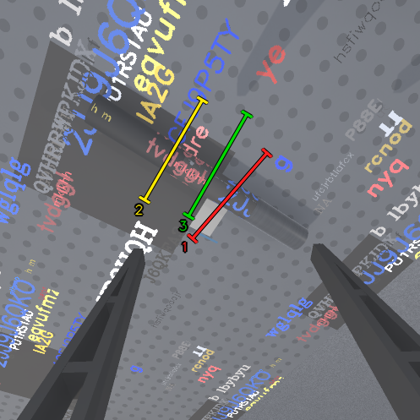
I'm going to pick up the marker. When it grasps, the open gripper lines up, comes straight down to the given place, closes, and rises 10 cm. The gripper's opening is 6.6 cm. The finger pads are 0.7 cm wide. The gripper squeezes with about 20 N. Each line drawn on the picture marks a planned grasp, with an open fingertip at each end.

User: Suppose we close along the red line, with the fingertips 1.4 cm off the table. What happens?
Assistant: It slips out of the fingers as they lift.
